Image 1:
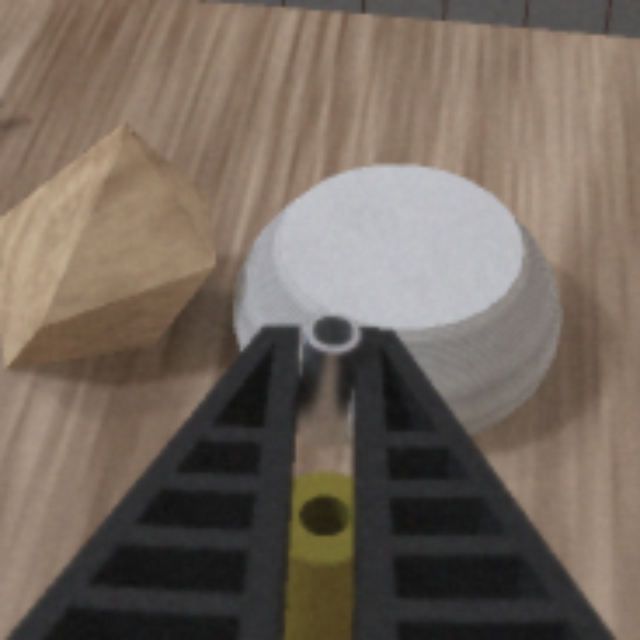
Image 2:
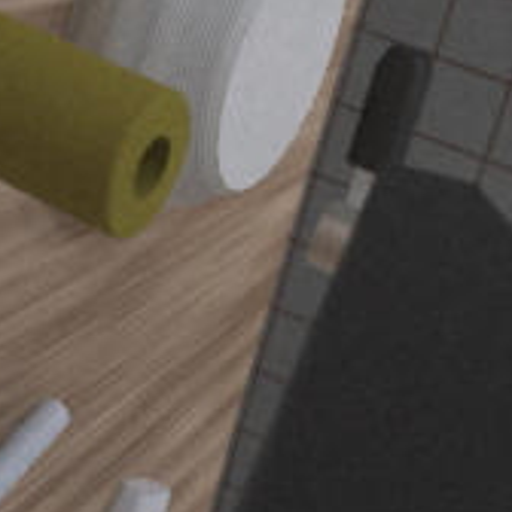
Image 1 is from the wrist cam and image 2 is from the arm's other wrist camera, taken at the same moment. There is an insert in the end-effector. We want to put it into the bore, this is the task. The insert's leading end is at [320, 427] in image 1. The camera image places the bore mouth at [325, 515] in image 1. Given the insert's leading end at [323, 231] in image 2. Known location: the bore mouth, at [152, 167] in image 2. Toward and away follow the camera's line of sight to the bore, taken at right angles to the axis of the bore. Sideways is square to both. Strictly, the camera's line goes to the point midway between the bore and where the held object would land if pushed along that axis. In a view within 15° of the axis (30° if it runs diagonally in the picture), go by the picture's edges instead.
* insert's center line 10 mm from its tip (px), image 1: [327, 375]
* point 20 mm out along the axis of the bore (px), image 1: [328, 420]
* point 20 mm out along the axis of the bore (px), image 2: [337, 248]
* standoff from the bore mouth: 0.0182 m
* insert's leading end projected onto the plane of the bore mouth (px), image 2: [155, 157]
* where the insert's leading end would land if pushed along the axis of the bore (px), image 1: [317, 513]

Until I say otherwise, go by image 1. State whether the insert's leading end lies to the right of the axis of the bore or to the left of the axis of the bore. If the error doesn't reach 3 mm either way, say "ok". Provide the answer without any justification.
ok

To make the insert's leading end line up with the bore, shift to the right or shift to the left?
right
